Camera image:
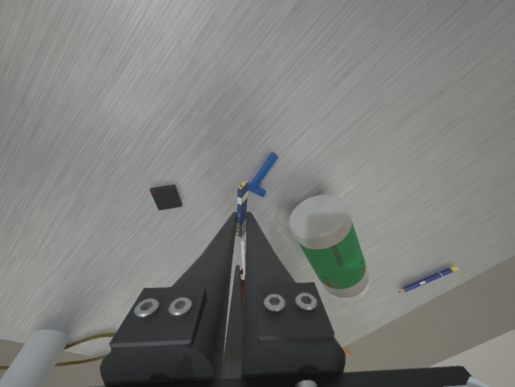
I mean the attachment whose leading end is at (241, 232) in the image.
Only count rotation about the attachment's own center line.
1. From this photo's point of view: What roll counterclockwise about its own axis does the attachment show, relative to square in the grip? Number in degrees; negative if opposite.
-27
